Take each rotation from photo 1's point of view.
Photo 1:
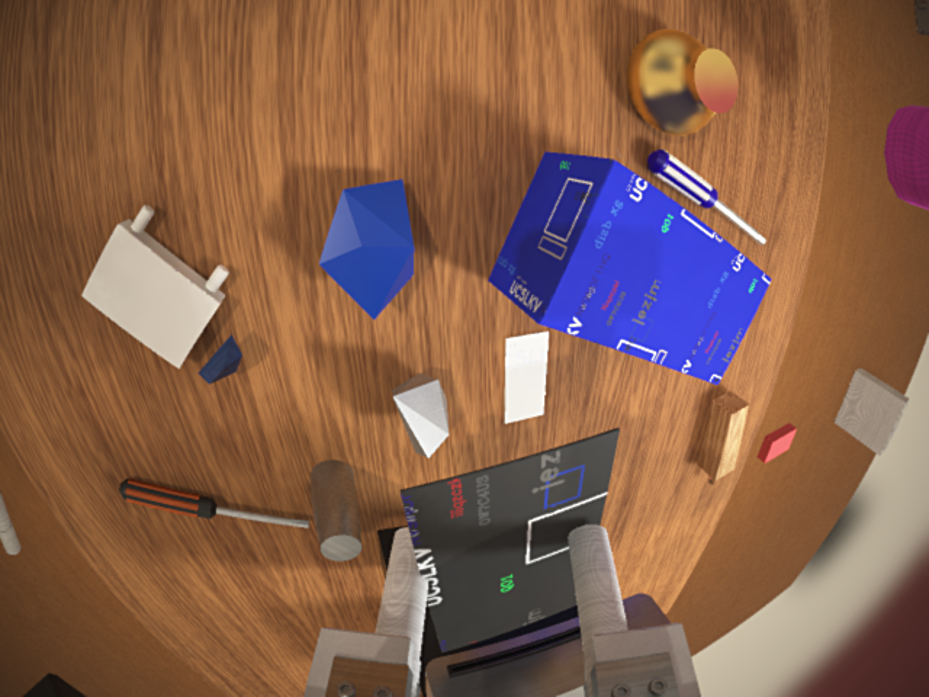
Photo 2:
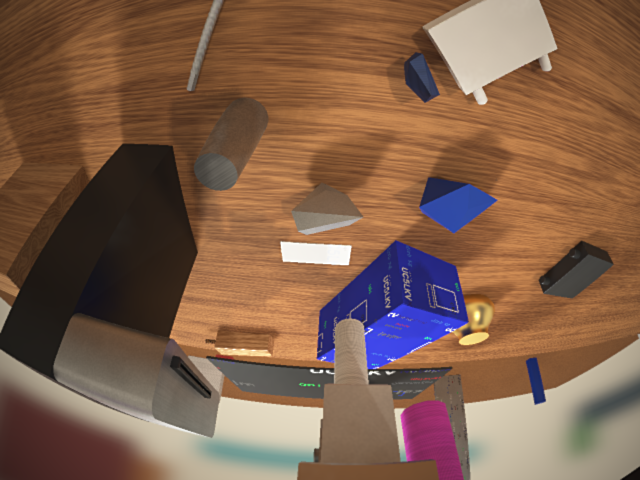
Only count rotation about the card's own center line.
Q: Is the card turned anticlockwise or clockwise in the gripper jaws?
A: Anticlockwise
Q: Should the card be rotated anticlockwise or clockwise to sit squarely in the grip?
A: Clockwise
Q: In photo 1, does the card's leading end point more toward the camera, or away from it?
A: Away
